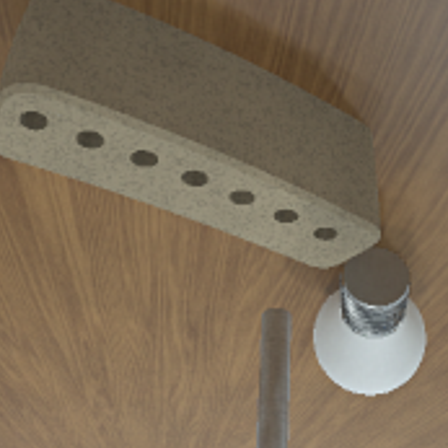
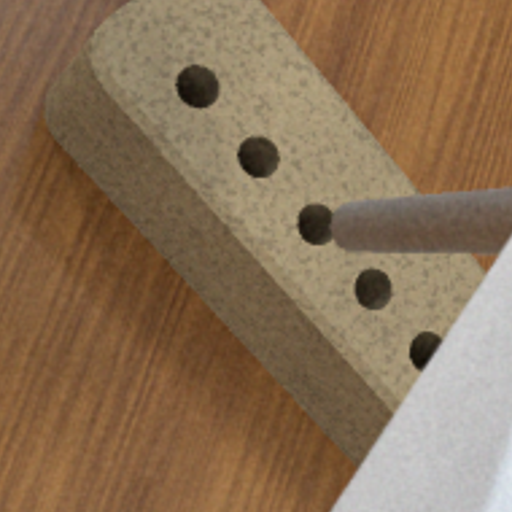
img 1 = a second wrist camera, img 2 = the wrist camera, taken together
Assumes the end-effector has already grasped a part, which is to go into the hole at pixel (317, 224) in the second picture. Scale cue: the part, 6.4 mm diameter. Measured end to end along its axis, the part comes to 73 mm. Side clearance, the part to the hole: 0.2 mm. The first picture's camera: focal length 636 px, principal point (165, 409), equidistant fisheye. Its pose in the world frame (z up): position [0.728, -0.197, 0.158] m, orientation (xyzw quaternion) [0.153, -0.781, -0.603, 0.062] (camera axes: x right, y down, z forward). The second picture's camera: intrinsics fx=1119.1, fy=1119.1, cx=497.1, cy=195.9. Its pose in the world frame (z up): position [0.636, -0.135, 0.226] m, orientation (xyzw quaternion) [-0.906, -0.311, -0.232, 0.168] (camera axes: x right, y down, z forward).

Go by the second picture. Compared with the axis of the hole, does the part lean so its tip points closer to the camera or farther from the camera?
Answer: Farther

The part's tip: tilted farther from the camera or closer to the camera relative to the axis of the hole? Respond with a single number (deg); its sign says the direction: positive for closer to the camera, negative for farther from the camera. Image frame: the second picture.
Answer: -4

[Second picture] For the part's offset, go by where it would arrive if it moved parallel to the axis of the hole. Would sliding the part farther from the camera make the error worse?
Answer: No

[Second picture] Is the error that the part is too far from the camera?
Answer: No

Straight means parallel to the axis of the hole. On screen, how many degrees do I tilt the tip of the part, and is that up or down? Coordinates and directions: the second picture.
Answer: 6°, down

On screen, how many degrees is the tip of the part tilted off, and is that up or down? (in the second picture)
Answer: 6°, up
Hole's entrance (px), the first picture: (242, 197)
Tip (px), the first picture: (276, 315)
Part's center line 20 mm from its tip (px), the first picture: (273, 399)
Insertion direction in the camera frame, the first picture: [0.09, -0.96, 0.27]
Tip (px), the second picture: (354, 226)
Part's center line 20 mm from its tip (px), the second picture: (427, 223)
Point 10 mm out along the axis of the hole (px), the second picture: (343, 215)
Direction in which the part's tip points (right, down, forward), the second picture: [-0.51, 0.04, 0.86]
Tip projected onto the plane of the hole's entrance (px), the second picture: (254, 259)
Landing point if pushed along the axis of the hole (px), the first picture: (278, 180)

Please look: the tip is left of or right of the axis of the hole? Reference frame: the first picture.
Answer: Right
